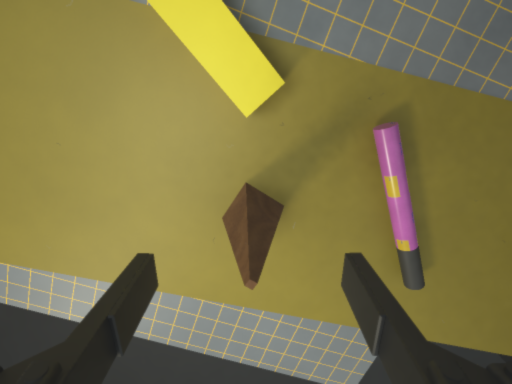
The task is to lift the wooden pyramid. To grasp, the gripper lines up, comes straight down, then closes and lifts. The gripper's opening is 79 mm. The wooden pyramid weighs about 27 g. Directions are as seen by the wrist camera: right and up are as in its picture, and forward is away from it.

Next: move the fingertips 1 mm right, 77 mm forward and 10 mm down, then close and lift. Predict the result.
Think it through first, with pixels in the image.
Open fingertips: (197, 252) and (308, 252)
Their height above the table: 33 mm
Way in: clear.
The fingers overlap it by 33 mm from their tips.
They meet a corner or a slope.
That's too steep for friction to hold.
Answer: It slips out as the fingers close.
